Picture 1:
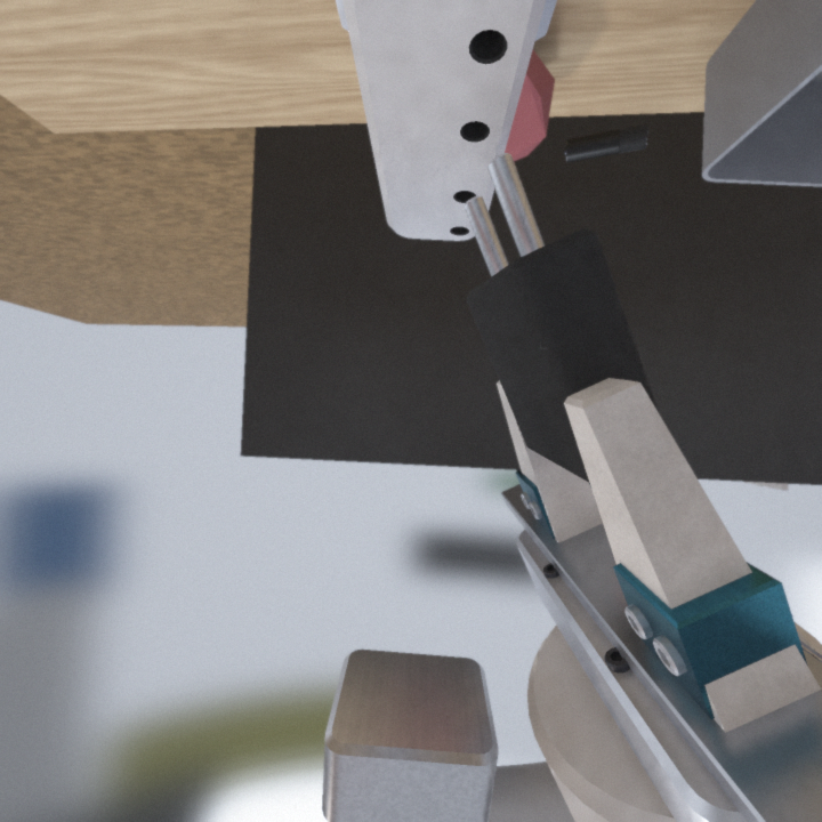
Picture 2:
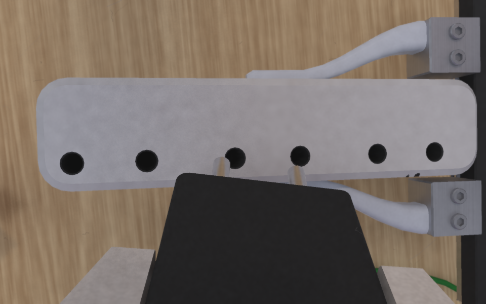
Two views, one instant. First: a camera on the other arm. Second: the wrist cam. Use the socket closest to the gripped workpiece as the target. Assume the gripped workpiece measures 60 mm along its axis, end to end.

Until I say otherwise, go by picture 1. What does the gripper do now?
Swing the gripped workpiece's back end 26° to the left and 15° toward the viewer, pivoting on its tip. Roll it 6° anticlockwise, as seen from its back end. Shift the gripped workpiece 2 mm to the left and 6 mm toward the viewer. Then push it straight in.

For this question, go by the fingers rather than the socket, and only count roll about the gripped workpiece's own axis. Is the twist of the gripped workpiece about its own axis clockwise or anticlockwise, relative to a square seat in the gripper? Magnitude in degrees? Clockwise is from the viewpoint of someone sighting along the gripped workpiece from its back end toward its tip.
Clockwise, 3°
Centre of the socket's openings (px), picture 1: (480, 95)
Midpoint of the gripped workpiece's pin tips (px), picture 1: (483, 181)
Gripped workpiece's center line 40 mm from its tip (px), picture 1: (556, 370)
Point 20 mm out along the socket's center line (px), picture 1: (474, 204)
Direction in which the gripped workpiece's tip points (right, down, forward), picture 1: [-0.41, -0.89, -0.18]
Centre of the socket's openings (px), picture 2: (268, 157)
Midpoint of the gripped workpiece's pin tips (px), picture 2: (258, 167)
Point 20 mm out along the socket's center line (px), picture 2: (289, 160)
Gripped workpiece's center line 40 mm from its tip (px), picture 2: (263, 282)
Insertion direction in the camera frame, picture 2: [-0.21, -0.02, 0.98]
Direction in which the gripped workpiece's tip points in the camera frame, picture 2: [0.01, -0.49, 0.87]
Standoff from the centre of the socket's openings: 12 mm
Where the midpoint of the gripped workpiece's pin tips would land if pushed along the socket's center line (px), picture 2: (248, 165)
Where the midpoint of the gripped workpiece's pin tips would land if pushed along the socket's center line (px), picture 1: (487, 119)

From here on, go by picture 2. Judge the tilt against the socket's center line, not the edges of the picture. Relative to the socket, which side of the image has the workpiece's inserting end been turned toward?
Right

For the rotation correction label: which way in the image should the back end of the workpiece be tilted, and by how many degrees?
Right, 11°
